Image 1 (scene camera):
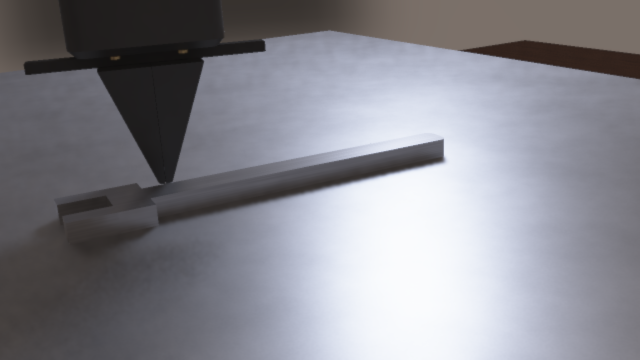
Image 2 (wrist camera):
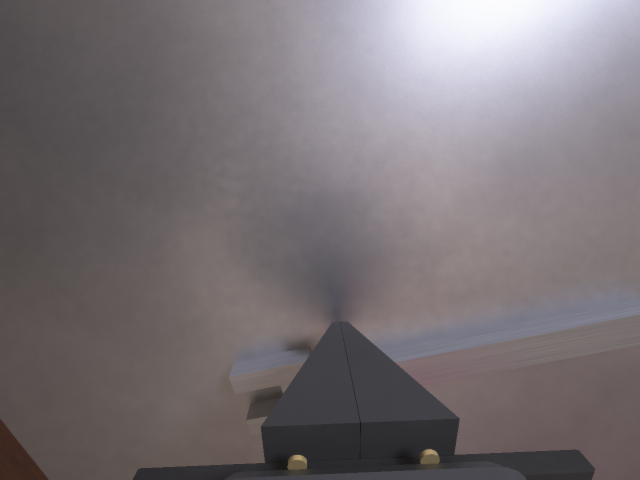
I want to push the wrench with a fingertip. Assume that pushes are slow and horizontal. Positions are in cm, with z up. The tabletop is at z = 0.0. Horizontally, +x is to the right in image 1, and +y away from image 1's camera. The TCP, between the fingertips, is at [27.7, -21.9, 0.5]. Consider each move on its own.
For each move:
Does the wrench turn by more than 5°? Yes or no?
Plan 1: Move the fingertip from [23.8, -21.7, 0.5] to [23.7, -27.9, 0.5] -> Yes
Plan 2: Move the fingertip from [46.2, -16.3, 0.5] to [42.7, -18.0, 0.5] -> No
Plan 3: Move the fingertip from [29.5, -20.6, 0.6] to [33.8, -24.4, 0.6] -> Yes
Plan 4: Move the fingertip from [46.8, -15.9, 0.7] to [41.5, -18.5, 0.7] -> No
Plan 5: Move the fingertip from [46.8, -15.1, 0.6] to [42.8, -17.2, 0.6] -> No
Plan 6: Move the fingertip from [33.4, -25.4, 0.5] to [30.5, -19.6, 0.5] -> Yes
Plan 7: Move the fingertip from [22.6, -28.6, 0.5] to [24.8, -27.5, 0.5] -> No
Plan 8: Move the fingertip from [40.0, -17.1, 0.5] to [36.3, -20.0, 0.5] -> No
